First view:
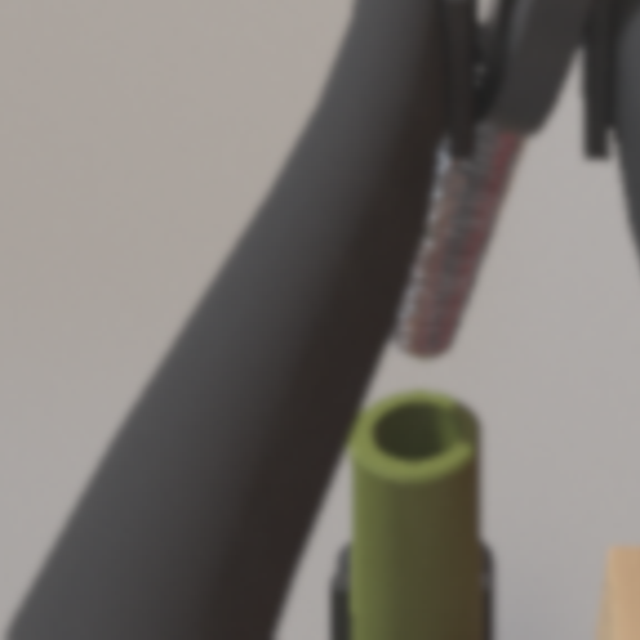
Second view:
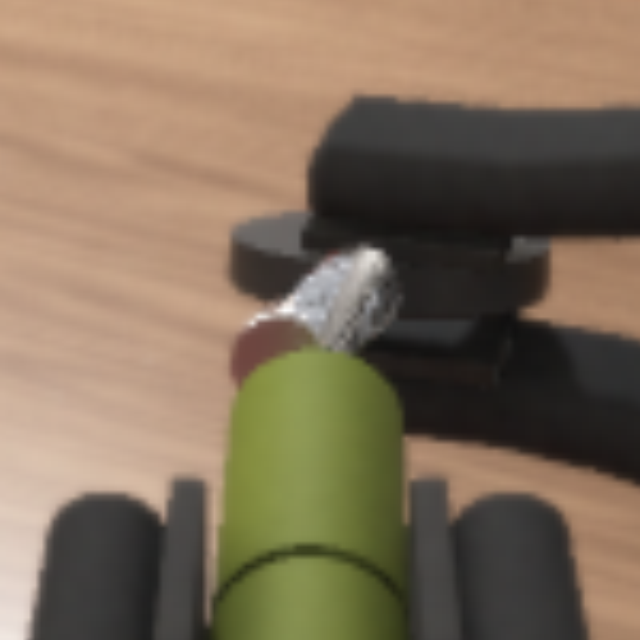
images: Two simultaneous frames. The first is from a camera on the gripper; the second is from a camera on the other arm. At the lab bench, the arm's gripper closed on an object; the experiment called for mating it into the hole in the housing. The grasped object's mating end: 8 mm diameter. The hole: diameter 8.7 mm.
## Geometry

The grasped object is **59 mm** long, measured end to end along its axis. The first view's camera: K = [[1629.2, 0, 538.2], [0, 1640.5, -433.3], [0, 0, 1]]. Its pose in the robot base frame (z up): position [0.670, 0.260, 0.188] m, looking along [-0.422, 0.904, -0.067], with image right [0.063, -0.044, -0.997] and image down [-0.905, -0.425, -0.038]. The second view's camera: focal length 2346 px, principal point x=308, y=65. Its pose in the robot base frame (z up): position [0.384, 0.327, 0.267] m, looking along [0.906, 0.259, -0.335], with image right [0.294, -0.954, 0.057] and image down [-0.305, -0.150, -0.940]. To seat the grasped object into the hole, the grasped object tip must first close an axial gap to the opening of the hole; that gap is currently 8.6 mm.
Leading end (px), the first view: x=417, y=327
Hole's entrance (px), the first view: x=416, y=430
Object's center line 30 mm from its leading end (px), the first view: x=502, y=81
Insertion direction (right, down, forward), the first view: [0.00, 0.99, 0.16]
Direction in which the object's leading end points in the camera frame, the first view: [-0.28, 0.89, 0.35]
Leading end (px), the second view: x=277, y=364
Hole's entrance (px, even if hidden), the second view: x=316, y=423
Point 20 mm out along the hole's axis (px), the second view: x=320, y=294
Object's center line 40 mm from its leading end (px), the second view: x=380, y=269
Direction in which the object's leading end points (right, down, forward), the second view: [-0.22, 0.10, -0.97]
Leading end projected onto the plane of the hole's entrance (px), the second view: x=274, y=422
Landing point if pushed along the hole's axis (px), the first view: x=418, y=409
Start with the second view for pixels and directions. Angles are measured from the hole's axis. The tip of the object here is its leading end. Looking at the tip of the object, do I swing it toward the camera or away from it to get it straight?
Away
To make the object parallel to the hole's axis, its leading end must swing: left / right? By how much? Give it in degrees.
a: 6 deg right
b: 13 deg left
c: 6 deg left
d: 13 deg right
d
